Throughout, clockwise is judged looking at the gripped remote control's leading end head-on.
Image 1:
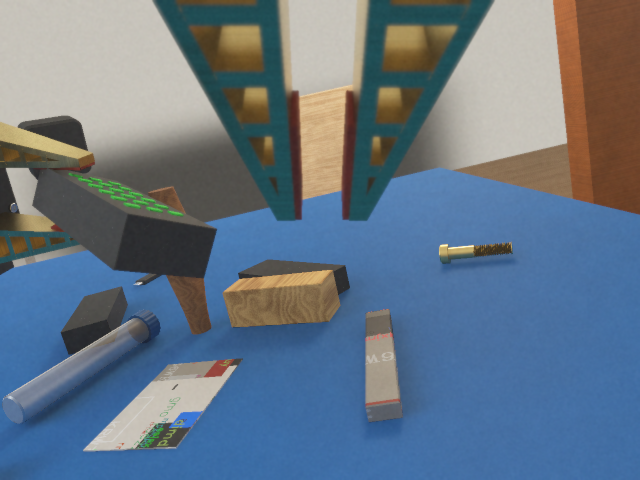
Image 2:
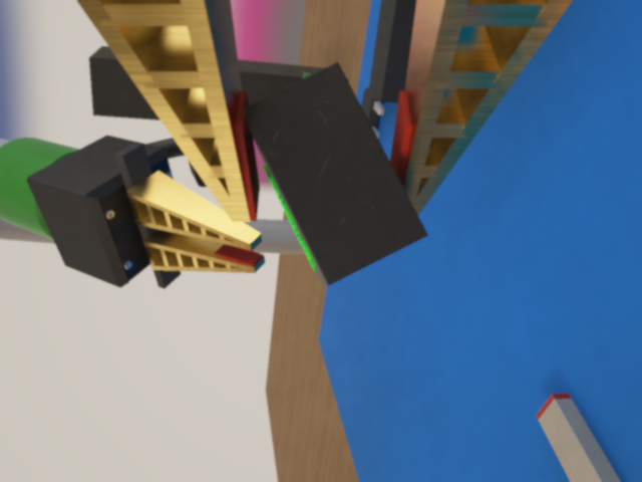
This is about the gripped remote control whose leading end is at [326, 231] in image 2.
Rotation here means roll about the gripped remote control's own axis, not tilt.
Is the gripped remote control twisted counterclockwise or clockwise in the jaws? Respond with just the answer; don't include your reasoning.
clockwise
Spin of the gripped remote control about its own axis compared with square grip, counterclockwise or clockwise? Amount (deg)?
clockwise, 27 degrees
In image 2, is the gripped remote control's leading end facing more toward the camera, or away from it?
away
